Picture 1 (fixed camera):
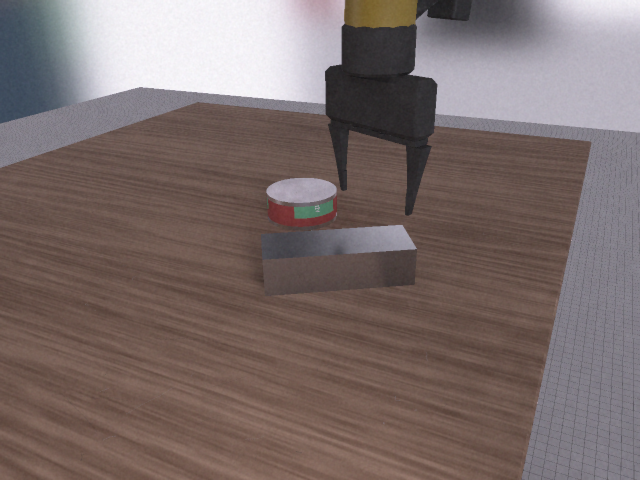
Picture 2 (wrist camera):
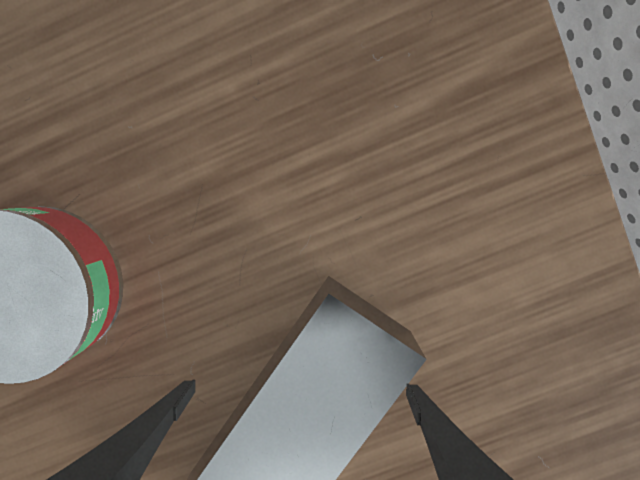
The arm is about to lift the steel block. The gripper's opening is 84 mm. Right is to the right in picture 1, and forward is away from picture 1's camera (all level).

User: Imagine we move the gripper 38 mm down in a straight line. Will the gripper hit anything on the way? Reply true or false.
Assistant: true
